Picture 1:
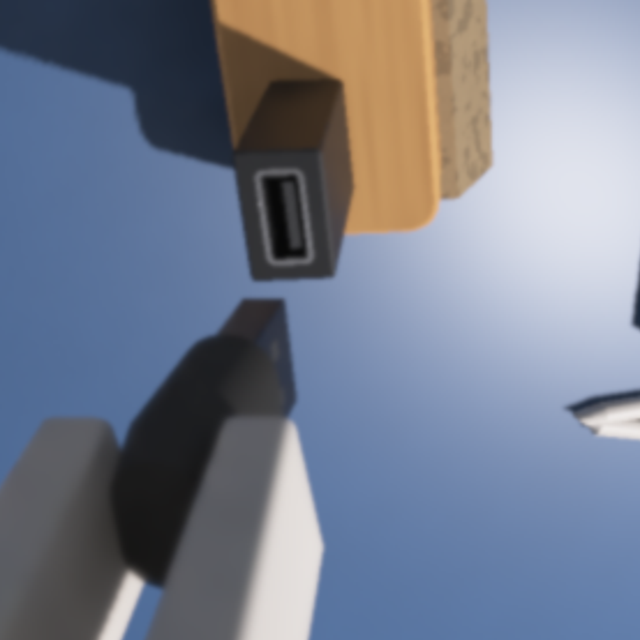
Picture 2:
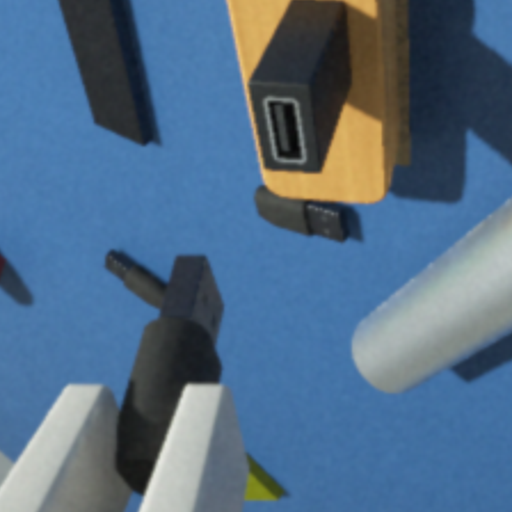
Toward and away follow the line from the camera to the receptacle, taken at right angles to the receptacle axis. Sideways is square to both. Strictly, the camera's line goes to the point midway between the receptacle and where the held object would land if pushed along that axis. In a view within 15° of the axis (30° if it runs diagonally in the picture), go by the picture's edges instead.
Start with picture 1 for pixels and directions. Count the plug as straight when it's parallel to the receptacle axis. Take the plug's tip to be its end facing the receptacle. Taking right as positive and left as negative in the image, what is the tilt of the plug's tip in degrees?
8°

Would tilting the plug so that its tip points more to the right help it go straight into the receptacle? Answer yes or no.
no

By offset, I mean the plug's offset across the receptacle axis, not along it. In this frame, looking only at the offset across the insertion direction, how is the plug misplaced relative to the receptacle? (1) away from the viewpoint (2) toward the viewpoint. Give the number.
2

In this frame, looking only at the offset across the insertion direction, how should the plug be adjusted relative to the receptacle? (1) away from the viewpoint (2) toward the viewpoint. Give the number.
1

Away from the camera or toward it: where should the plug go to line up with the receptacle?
Away from it

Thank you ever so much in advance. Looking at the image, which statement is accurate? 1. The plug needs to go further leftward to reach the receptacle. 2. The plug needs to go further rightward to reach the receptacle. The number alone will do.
1

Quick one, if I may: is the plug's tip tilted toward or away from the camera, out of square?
Away

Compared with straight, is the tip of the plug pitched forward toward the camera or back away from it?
The tip is pitched back away from the camera.

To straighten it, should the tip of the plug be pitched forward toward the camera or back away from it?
The tip should be pitched forward toward the camera.
